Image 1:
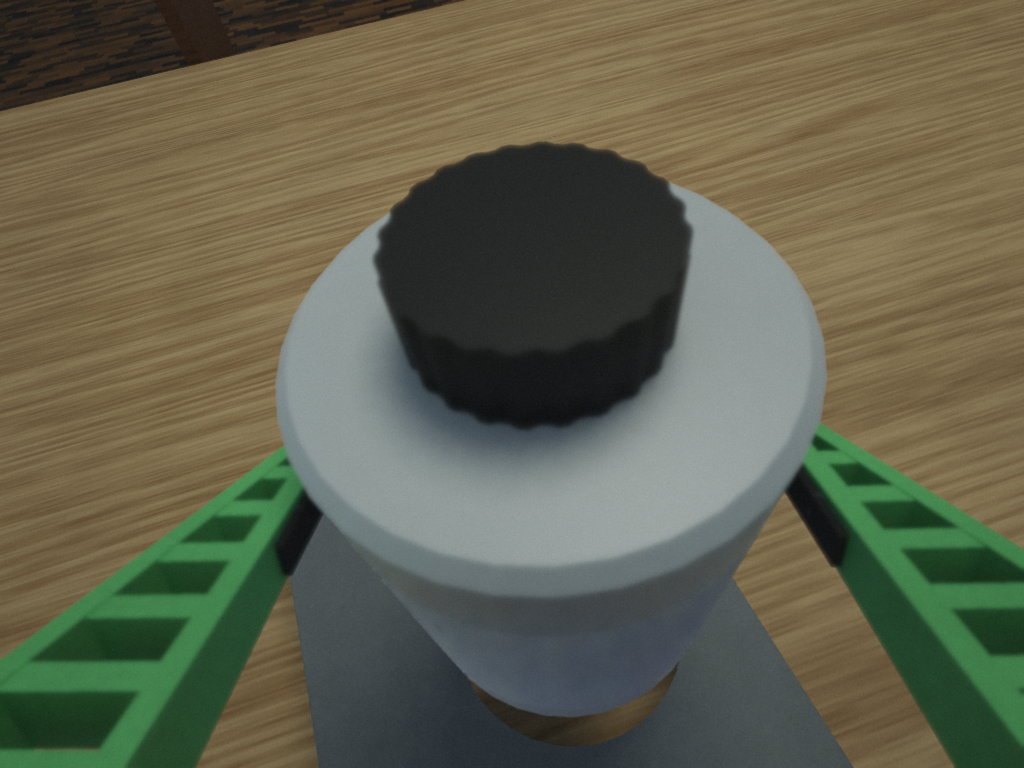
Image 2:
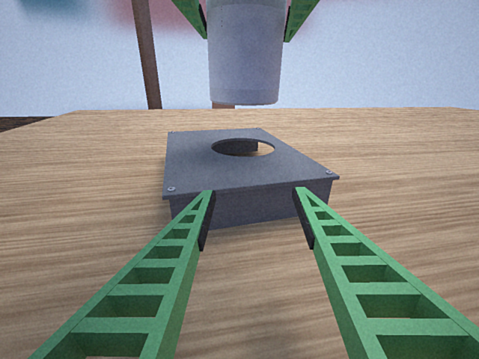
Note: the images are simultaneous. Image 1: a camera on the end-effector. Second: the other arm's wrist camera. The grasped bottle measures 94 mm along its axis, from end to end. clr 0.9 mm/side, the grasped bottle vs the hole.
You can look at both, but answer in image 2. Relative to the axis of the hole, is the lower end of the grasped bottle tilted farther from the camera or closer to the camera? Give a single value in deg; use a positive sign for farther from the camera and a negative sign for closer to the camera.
0
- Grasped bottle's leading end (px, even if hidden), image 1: (561, 560)
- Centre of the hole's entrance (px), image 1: (566, 613)
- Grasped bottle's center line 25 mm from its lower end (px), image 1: (556, 515)
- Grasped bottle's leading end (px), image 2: (243, 101)
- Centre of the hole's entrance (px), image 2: (242, 146)
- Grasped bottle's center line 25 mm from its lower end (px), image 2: (244, 71)
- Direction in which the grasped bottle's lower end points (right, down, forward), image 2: [-0.02, 0.90, 0.43]
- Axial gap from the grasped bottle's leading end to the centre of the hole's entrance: 42.5 mm
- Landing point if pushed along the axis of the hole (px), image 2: (242, 146)
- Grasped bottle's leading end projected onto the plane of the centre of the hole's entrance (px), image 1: (566, 612)

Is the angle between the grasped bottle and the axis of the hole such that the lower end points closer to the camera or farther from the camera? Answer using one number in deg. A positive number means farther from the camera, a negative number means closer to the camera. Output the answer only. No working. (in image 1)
0
